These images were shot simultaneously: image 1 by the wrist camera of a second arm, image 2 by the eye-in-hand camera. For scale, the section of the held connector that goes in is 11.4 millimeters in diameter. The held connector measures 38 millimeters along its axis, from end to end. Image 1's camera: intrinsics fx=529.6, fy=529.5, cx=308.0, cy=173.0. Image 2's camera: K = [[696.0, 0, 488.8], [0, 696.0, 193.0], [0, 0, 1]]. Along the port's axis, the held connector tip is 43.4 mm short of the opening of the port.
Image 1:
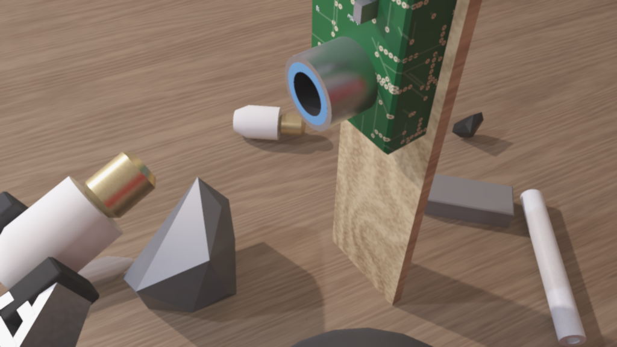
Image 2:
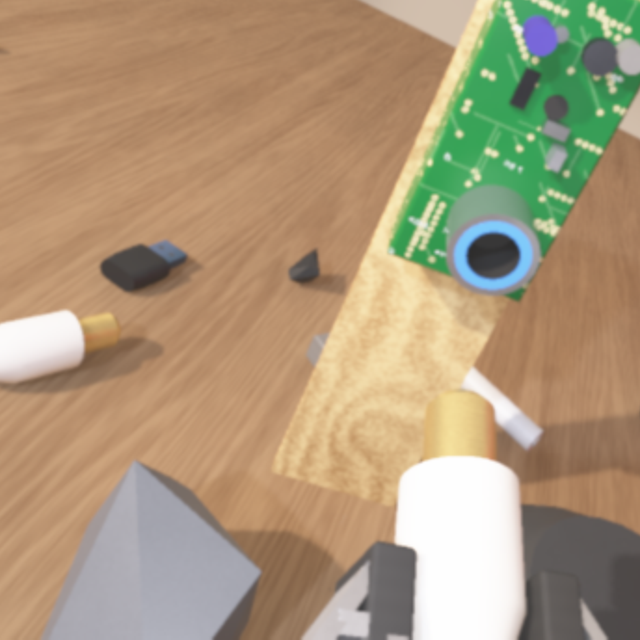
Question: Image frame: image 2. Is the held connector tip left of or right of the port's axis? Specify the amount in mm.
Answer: Left, 7 mm
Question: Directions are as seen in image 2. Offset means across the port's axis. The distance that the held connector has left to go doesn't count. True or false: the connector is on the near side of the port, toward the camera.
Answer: False
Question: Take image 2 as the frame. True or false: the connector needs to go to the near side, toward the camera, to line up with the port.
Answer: True
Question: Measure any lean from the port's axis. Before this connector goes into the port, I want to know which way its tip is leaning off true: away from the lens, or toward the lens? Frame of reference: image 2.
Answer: Toward the lens
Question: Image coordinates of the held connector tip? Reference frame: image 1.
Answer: [144, 165]
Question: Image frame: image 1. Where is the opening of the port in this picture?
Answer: [307, 94]
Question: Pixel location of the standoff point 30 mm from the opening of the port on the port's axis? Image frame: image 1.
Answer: [203, 140]
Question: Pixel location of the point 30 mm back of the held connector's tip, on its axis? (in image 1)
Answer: [38, 253]
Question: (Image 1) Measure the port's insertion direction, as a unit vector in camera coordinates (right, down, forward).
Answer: [0.81, -0.42, 0.40]
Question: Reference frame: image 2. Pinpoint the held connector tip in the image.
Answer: [460, 402]
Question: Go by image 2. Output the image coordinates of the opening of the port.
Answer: [493, 256]
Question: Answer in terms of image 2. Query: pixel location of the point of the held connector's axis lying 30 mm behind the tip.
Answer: [458, 605]
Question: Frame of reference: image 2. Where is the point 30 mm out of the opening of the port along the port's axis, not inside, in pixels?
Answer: [500, 340]
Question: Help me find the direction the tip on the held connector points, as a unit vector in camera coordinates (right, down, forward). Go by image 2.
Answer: [-0.02, -0.67, 0.74]
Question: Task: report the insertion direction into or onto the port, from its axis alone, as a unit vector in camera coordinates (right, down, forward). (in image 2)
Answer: [-0.04, -0.42, 0.90]
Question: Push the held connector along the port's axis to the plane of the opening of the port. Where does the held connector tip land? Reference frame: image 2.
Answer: [460, 265]
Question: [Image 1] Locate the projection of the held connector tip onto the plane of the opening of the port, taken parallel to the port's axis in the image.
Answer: [295, 98]
